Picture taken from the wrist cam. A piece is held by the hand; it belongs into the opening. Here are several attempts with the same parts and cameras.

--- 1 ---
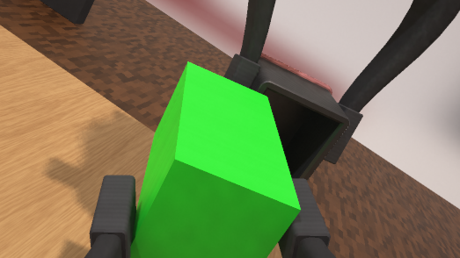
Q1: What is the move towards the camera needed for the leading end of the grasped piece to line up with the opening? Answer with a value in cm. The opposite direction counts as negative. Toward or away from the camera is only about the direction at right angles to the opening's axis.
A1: -2.05
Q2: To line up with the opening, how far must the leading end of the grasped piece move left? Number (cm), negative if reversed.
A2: -2.43
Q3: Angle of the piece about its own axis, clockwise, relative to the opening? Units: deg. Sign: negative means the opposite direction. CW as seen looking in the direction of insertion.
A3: -2
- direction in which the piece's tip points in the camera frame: [0.06, -0.48, 0.88]
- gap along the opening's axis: 0.13 cm

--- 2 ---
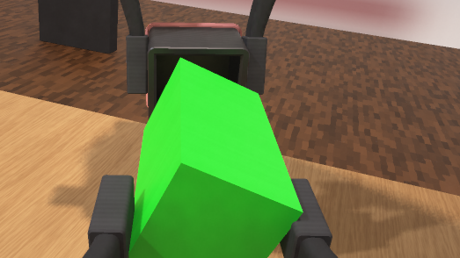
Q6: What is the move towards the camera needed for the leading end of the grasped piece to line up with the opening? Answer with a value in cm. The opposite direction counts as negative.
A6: 0.01
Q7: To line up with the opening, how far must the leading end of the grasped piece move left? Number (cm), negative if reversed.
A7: 0.00
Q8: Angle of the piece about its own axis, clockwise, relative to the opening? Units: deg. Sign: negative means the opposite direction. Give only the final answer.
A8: 24
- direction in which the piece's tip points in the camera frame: [0.00, -0.50, 0.86]
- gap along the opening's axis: 1.52 cm

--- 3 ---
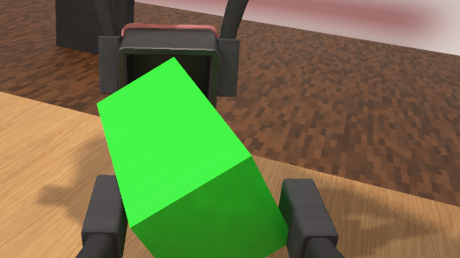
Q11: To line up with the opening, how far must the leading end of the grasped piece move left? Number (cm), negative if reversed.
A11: -0.40
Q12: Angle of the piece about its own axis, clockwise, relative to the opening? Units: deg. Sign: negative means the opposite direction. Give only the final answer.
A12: -29
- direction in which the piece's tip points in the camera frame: [-0.26, -0.49, 0.83]
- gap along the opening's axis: 1.71 cm

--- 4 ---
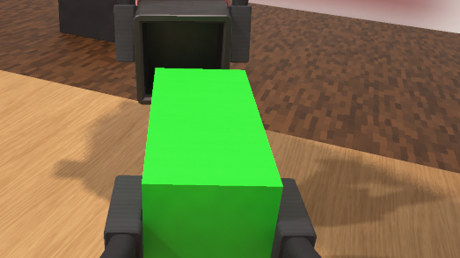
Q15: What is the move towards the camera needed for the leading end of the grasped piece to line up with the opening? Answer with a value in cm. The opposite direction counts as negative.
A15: 0.82
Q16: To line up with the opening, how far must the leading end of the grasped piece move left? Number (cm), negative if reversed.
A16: 0.52
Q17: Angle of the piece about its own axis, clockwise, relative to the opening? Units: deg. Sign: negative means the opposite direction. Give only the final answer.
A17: 1
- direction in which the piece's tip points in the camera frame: [0.00, -0.52, 0.85]
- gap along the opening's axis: 2.78 cm

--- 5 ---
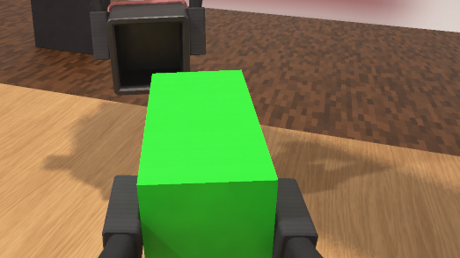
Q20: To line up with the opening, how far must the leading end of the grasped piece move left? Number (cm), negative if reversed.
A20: 1.74
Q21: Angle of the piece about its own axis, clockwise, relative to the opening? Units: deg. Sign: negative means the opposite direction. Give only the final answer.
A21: -1
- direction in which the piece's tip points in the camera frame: [0.00, -0.50, 0.86]
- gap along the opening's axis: 6.55 cm
